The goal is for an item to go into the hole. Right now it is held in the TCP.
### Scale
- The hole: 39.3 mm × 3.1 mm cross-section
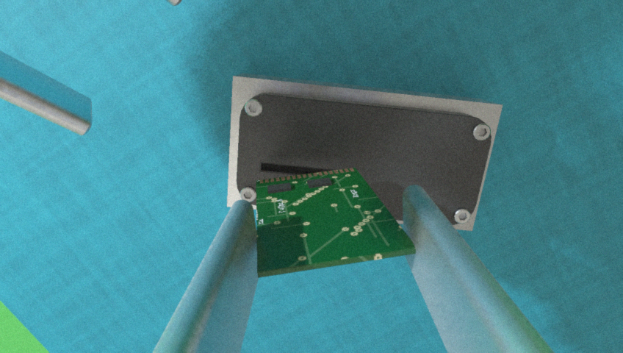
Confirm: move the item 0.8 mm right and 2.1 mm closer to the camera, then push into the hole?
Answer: No. That move goes the wrong way. Tilt the item's rear end 8° left, pivoting on its leading end. Turn it 11° clockwise, as seen from its rear end. Move the item 0.8 mm right and 2.1 mm farther from the camera. Then slide it straight in.
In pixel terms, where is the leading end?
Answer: (306, 175)
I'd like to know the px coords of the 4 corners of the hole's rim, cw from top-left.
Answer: (261, 163), (356, 173), (355, 180), (260, 170)
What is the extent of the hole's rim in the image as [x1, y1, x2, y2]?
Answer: [260, 163, 356, 180]
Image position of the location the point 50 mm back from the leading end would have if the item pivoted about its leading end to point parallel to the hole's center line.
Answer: (302, 232)
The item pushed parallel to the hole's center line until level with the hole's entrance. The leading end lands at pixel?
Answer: (306, 166)
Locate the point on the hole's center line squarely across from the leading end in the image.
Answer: (308, 181)
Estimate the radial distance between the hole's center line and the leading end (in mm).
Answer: 2.3 mm
